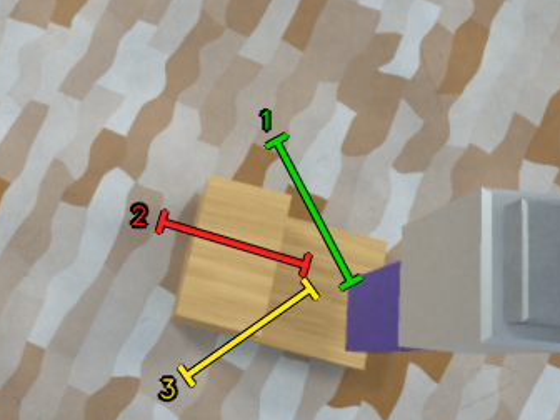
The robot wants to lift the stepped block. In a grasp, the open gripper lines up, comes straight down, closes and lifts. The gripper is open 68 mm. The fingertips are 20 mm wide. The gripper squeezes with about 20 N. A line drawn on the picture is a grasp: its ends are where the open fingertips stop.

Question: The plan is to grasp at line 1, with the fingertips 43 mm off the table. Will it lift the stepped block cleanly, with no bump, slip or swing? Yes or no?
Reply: No
